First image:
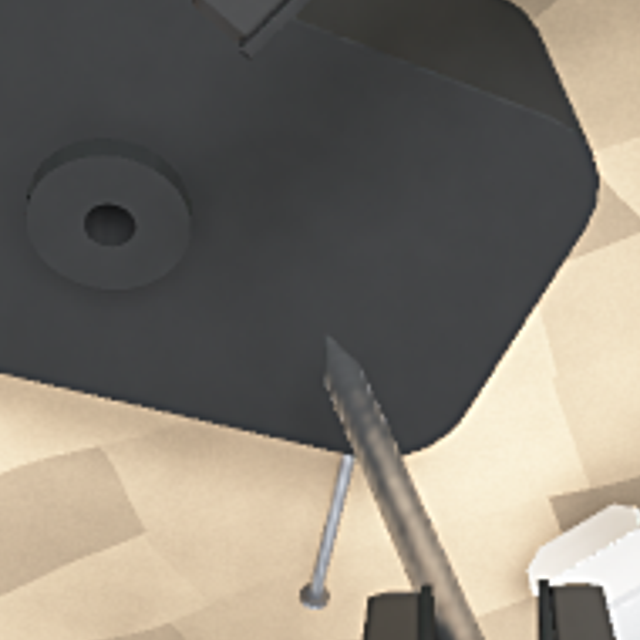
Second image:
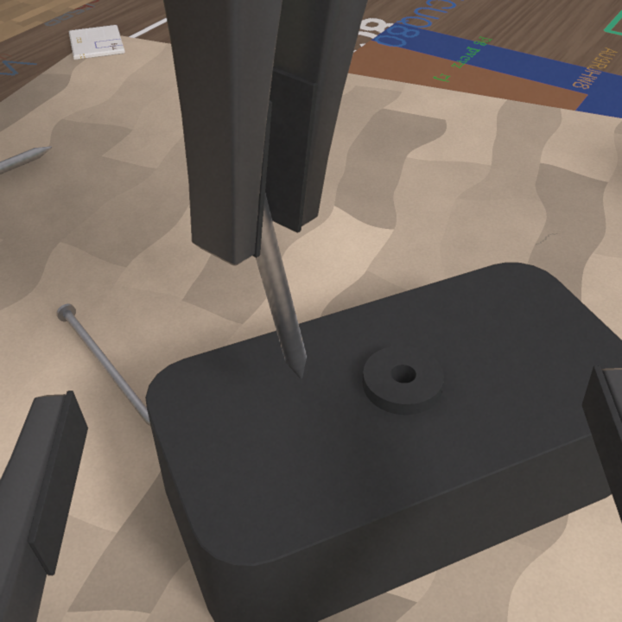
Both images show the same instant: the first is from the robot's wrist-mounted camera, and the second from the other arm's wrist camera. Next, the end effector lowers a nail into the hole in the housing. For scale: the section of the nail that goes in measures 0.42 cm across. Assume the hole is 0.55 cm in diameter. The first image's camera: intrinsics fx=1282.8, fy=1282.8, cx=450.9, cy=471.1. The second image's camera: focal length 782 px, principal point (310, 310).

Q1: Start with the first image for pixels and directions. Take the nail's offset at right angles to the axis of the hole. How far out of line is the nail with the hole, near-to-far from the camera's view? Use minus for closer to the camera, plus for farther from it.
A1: +8.5 mm
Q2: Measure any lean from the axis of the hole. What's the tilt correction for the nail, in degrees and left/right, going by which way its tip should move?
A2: 11° right
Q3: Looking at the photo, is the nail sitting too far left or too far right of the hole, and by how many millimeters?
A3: Too far right, 22.5 mm
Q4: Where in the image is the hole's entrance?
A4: (109, 225)
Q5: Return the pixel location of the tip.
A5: (326, 337)
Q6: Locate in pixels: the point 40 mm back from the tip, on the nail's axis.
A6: (449, 616)
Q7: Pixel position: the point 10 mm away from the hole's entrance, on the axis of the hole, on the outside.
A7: (107, 281)
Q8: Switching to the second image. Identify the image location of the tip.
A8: (300, 377)
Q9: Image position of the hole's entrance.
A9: (403, 373)
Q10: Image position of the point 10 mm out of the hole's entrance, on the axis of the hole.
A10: (407, 340)
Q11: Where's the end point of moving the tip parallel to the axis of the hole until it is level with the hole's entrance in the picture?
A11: (301, 411)
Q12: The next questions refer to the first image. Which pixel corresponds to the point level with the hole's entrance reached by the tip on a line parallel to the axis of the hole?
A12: (318, 281)
